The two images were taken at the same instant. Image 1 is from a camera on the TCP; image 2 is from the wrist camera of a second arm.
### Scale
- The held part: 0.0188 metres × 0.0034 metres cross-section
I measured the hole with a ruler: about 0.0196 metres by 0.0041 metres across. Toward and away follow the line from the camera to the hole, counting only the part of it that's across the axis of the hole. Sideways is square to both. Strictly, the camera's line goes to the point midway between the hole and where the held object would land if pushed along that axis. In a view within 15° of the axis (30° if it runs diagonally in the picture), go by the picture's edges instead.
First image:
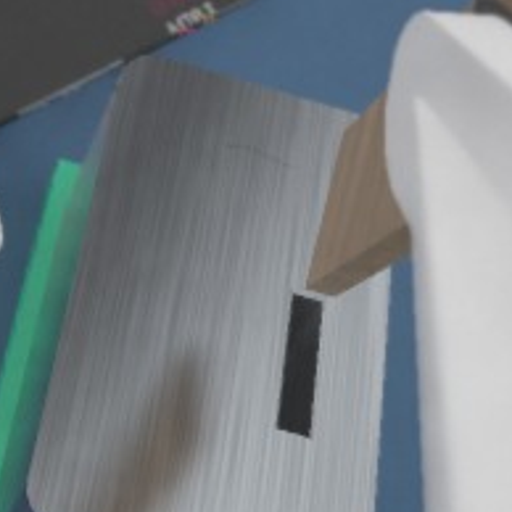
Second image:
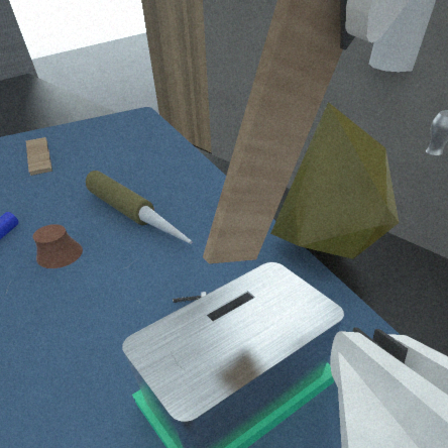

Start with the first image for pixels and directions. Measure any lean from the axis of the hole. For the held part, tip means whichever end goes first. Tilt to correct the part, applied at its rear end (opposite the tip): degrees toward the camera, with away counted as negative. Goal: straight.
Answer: -21°
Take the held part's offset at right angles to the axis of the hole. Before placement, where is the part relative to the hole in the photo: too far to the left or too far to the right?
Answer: It's too far to the left.
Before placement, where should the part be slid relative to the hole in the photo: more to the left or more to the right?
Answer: It should be slid more to the right.
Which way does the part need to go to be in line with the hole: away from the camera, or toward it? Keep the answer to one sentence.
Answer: It needs to go toward the camera.
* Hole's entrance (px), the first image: [302, 361]
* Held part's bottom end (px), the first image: [338, 214]
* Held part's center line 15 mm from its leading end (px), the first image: [375, 184]
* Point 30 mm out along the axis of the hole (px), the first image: [402, 247]
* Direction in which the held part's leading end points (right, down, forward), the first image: [0.01, 0.26, 0.97]
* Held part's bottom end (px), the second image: [230, 259]
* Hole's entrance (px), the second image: [230, 305]
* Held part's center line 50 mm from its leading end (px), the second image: [308, 39]
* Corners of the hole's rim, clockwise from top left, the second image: [206, 314], [247, 291], [254, 297], [213, 320]
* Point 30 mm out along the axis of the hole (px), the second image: [229, 234]
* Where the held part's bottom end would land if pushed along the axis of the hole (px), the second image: [231, 320]
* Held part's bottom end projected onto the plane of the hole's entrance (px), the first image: [259, 318]
